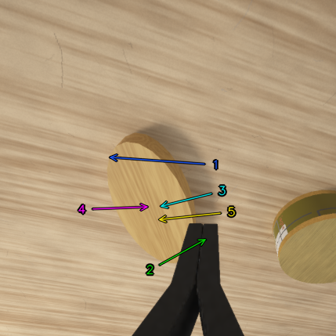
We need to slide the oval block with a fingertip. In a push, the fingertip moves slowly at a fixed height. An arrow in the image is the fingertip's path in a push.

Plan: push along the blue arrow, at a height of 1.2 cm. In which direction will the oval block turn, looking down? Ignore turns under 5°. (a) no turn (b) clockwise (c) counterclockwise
c
